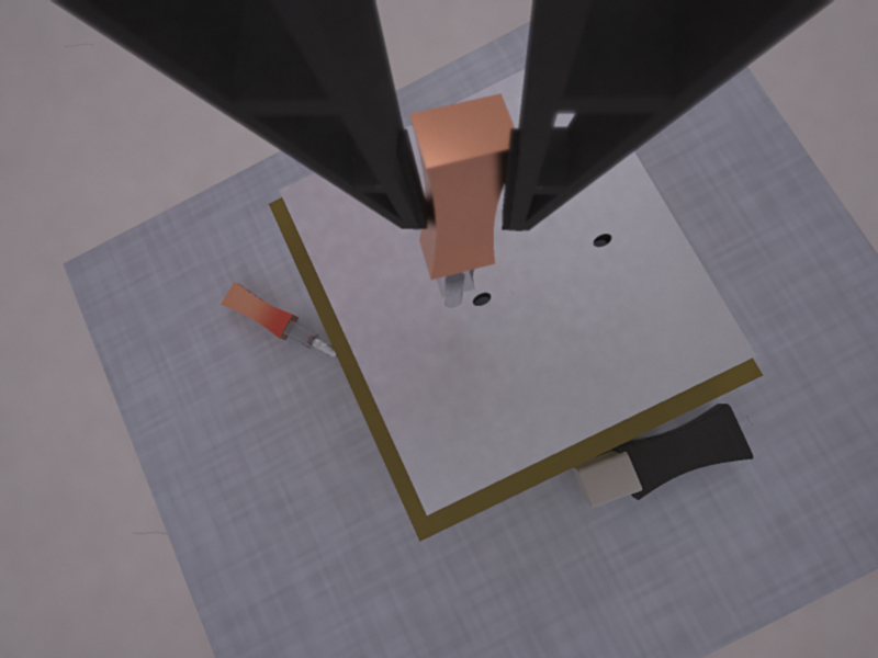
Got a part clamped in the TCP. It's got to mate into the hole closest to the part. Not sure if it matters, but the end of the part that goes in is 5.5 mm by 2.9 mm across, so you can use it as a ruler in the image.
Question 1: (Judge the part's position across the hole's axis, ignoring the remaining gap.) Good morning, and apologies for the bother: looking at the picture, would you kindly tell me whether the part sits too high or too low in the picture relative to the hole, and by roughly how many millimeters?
Too low, by 3.7 mm
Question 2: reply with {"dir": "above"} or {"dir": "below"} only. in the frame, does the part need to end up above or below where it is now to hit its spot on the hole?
{"dir": "above"}
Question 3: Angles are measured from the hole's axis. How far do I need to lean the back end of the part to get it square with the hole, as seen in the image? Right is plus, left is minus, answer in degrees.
-4°
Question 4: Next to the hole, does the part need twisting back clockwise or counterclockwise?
counterclockwise
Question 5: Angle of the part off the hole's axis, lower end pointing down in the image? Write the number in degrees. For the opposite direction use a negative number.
11
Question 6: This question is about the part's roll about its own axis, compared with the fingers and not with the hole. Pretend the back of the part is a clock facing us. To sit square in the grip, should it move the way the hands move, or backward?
It should move the way the hands move, 19°.
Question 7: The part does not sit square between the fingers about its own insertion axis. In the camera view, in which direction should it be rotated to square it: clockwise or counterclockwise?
Clockwise
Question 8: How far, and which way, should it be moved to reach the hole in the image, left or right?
8.8 mm right
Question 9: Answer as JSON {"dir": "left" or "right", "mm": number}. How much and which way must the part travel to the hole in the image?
{"dir": "right", "mm": 8.8}
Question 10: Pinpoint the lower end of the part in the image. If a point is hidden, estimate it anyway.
[453, 304]
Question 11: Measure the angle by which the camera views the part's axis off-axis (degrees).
22
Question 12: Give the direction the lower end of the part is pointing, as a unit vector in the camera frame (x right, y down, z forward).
[0.01, 0.33, 0.94]
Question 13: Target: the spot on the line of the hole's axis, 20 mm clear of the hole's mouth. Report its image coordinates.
[482, 284]
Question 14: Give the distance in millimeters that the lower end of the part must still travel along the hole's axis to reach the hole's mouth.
Hard to tell from nearly end-on: about 0 to 17 mm. A look from the side would settle it.
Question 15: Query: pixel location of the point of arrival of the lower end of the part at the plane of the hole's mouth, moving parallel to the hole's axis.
[454, 310]
